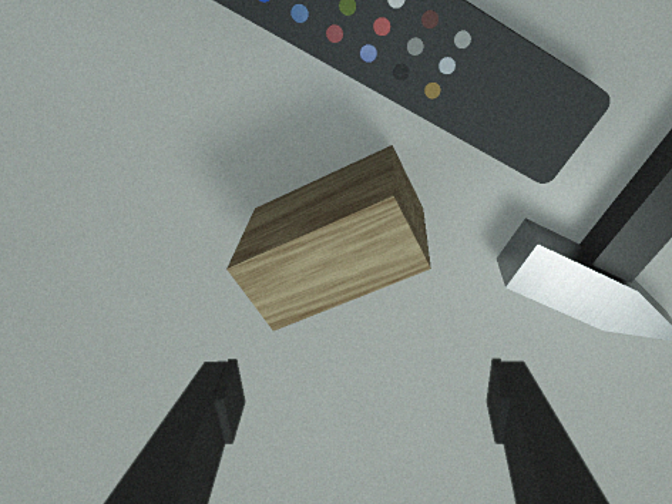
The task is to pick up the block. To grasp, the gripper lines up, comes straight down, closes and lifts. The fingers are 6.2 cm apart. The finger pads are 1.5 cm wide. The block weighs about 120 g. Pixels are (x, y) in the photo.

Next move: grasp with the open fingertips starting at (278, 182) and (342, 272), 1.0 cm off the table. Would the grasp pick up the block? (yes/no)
yes
